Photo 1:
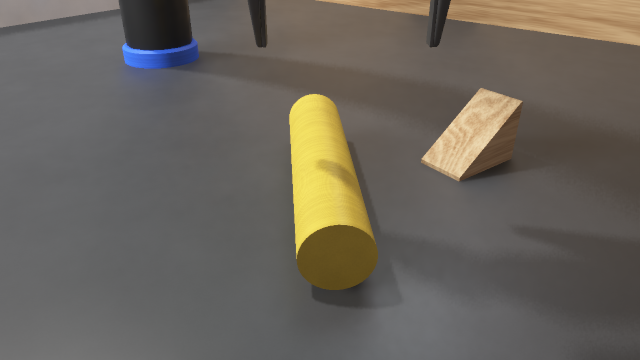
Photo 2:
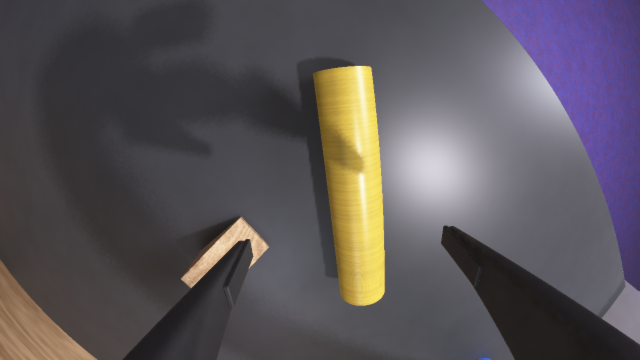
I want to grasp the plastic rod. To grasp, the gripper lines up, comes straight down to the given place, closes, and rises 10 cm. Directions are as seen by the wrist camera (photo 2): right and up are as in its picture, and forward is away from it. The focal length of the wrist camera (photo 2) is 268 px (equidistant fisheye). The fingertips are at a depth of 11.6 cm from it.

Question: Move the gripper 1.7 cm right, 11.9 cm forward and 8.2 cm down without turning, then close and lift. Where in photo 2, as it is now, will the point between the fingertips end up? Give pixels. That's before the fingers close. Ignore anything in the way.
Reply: [352, 297]

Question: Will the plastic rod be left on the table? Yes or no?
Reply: Yes
